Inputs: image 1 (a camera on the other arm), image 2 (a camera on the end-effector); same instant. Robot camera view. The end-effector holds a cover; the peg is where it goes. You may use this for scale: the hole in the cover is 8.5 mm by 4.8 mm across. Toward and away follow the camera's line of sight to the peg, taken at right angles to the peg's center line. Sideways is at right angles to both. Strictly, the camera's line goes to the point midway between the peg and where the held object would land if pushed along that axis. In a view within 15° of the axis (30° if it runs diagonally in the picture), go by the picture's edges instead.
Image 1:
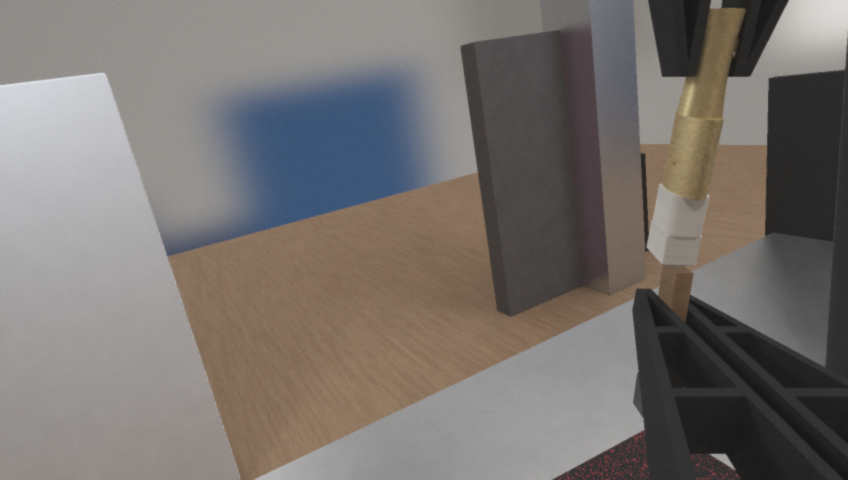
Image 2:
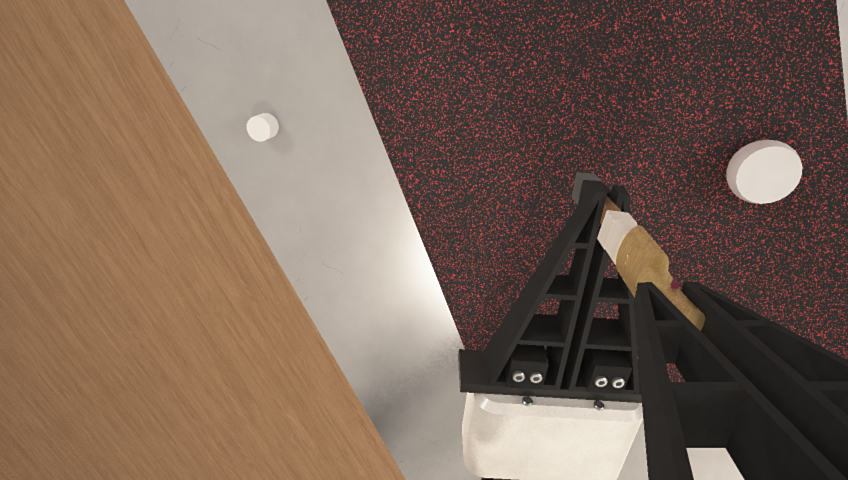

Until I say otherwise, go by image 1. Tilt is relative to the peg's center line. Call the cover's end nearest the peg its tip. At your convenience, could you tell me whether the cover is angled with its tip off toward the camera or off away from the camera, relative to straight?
Away
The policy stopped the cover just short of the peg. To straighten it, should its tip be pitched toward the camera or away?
Its tip should be pitched toward the camera.
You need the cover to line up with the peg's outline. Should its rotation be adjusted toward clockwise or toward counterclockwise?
It should be adjusted toward counterclockwise.
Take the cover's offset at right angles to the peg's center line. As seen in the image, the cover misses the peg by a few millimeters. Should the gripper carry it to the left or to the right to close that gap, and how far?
To the right, 2.3 mm
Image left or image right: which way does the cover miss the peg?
Image left
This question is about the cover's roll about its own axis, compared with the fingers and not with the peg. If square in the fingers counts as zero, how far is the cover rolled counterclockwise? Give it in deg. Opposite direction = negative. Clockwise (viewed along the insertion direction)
-9
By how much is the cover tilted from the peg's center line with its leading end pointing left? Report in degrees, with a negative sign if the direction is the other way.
2
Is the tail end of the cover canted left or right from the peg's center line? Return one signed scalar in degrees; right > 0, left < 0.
2
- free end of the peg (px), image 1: (677, 267)
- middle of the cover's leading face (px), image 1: (669, 256)
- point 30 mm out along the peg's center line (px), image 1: (695, 154)
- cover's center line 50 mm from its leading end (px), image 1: (710, 55)
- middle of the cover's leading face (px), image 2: (612, 225)
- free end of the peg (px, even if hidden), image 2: (616, 223)
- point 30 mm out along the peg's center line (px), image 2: (647, 259)
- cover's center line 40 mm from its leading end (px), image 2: (656, 285)
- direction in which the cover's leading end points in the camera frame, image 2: [0.00, -0.47, 0.88]
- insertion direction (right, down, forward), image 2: [0.01, -0.41, 0.91]
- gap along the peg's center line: 3.0 mm
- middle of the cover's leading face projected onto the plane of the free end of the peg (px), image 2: (610, 222)
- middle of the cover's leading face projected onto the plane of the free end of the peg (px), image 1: (668, 267)
